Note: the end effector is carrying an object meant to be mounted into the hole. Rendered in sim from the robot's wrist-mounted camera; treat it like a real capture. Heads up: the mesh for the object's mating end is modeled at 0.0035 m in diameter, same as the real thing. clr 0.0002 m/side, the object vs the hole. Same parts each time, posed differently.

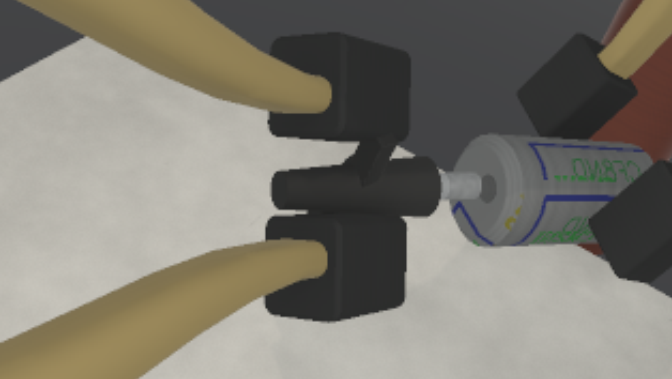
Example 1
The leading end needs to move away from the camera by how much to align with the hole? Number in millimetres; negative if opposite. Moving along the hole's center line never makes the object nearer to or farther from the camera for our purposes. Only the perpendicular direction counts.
+6.0

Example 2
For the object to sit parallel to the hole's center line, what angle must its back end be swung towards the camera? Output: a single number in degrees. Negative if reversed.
0
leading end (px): [473, 185]
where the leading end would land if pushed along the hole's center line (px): [516, 186]

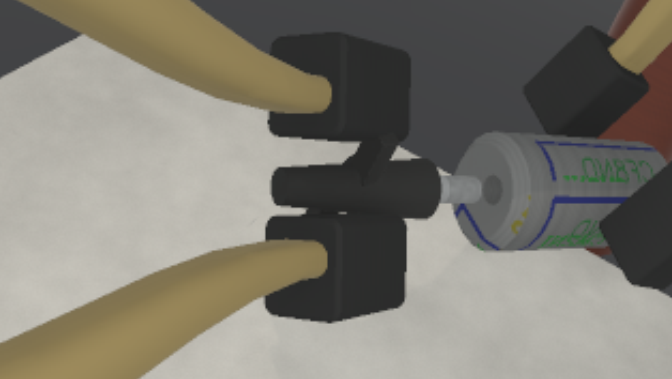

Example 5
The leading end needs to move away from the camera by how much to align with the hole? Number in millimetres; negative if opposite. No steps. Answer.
0.0

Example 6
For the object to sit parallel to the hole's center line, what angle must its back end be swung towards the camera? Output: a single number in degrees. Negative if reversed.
0
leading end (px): [473, 189]
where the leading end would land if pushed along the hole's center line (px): [492, 190]

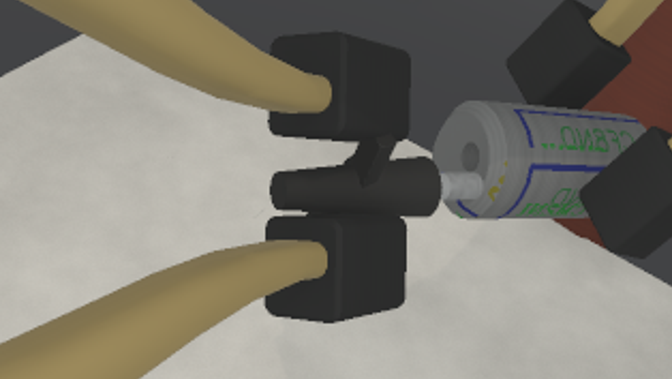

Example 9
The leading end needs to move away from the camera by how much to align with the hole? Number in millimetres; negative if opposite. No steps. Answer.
+3.1

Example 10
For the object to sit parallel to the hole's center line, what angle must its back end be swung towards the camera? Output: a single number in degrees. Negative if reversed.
0
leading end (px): [475, 185]
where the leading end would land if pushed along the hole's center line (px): [483, 185]

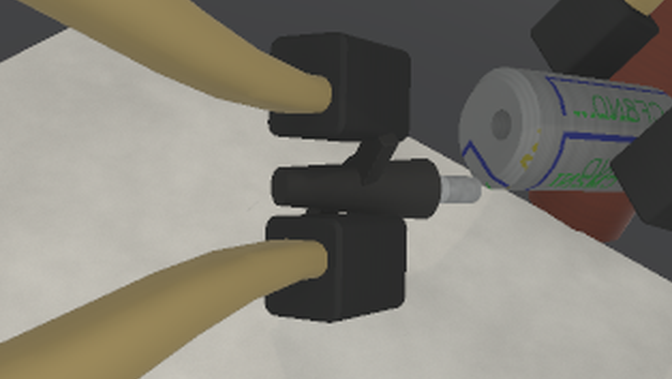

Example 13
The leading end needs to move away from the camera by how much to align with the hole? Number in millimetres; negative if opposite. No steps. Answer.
-2.6

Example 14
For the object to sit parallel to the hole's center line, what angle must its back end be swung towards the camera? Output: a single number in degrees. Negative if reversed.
0
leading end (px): [473, 189]
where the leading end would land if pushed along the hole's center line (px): [485, 189]

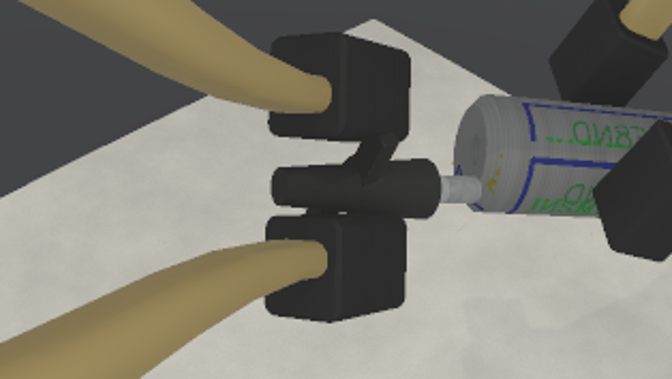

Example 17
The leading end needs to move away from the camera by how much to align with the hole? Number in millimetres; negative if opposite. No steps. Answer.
+3.8

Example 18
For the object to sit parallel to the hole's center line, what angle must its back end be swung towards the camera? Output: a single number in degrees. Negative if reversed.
-19
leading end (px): [473, 189]
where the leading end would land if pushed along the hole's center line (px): [483, 190]

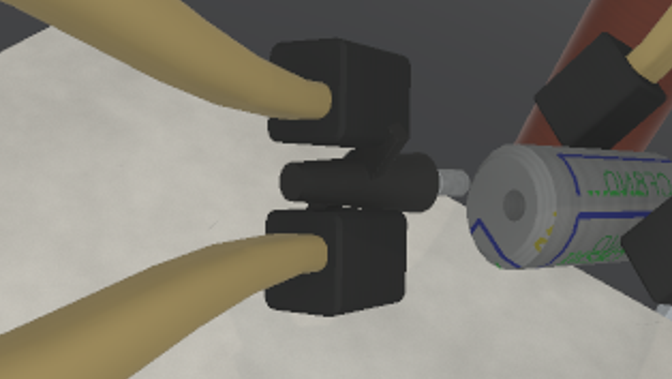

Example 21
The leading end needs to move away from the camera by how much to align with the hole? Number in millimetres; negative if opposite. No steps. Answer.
-9.0

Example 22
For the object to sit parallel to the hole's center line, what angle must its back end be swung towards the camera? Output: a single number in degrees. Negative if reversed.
-7
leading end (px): [460, 183]
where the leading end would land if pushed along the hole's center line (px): [466, 183]

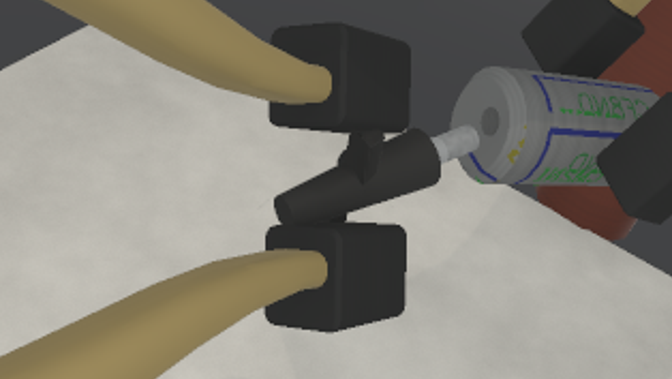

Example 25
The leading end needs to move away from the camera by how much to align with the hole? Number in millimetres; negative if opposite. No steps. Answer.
+2.8
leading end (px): [470, 137]
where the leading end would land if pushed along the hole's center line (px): [502, 139]

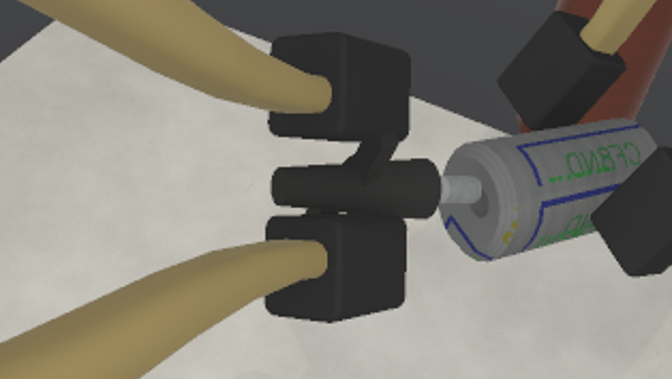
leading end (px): [473, 189]
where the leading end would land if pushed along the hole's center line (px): [477, 188]
